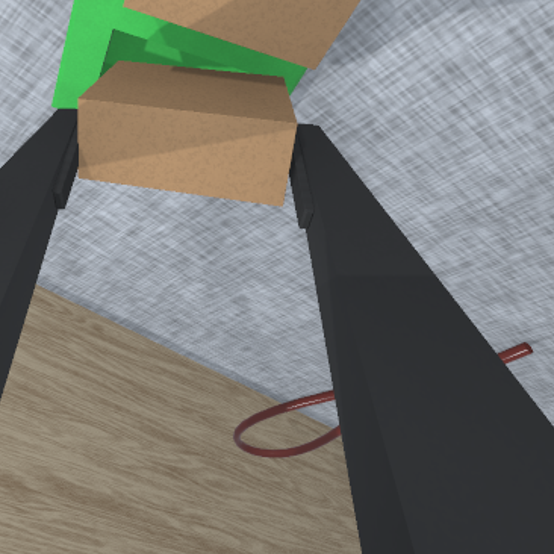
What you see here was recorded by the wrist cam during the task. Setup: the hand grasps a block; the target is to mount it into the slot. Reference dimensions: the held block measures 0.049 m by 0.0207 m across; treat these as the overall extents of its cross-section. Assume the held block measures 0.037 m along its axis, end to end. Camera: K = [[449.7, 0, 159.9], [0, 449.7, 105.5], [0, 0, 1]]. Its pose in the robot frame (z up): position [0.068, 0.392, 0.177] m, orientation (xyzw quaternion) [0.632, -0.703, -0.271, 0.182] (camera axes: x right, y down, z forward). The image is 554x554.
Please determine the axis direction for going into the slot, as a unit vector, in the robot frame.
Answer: [0.00, 0.00, -1.00]

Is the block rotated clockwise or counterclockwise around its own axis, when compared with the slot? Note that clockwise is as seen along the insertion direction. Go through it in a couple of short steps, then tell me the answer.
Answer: Across its leading end, its midline runs from [118, 92] to [278, 110]
Matched to the slot, that would run from [122, 70] to [271, 131]
So it's rolled about 17° counterclockwise
Answer: counterclockwise

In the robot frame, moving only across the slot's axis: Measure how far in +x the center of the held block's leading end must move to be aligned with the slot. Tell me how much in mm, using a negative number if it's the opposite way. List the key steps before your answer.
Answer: Move right ≈ -4.1 mm, along [-0.14, -0.99, 0.00]
Move away from the camera ≈ -1.4 mm, along [-0.99, 0.14, 0.00]
x: -4.1 × -0.14 + -1.4 × -0.99 = 2.0 mm
Answer: 2.0

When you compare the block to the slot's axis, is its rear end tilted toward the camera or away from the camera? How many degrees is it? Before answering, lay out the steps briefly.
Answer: If it were straight, the block would be seen about 37° from end-on
It's seen about 20° from end-on
Its rear end leans 37 - 20 = 17° toward the camera, so its leading end points away from the camera
Answer: toward, 17°

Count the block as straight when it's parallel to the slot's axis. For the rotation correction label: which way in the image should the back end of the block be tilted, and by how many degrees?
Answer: Right, 5°

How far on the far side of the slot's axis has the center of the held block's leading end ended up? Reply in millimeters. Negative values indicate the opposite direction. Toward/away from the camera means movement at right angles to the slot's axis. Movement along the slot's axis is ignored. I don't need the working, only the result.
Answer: 1.4

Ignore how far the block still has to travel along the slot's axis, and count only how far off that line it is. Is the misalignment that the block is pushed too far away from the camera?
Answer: Yes

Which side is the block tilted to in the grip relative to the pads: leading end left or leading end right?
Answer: right
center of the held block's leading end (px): [196, 101]
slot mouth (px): [183, 86]
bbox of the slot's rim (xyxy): [95, 28, 277, 135]
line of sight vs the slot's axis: 35°
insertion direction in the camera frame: [0.09, -0.61, 0.79]
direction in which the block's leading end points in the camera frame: [0.17, -0.33, 0.93]
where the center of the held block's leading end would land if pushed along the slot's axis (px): [196, 90]
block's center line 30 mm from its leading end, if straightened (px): [193, 172]
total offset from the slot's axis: 4.4 mm
